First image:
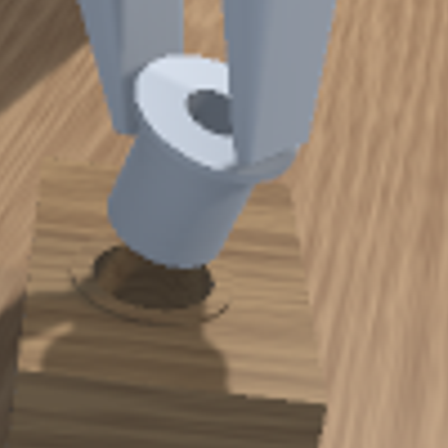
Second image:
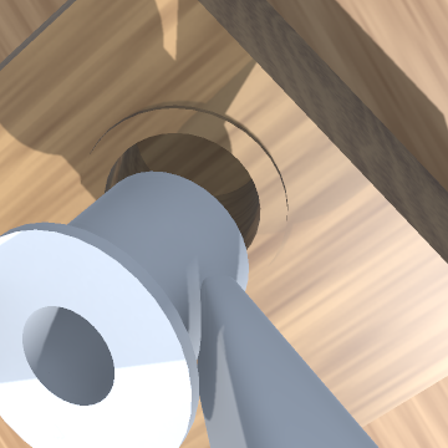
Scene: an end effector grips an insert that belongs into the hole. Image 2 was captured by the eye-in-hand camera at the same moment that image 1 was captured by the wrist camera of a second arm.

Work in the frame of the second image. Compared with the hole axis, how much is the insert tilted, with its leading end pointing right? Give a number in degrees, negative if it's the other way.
+17

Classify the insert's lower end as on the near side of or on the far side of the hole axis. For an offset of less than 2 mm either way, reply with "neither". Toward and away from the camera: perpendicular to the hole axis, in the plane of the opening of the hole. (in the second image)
neither

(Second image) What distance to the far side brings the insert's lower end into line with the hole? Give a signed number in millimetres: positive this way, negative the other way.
-1.0

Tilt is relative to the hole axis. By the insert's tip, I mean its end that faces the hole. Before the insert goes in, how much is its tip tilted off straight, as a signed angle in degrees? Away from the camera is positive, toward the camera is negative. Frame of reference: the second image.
-4°

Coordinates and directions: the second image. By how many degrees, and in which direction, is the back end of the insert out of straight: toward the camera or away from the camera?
4°, away from the camera
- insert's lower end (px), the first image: (165, 222)
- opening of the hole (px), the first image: (153, 275)
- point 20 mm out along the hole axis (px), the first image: (168, 180)
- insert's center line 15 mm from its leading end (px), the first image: (194, 162)
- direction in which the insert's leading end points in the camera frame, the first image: [-0.32, 0.77, 0.56]
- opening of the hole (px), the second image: (180, 205)
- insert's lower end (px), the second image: (169, 249)
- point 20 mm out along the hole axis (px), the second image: (160, 278)
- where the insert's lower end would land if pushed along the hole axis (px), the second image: (180, 211)
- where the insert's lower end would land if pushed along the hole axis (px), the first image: (156, 274)

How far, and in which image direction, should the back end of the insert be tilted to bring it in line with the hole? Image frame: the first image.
13° to the left
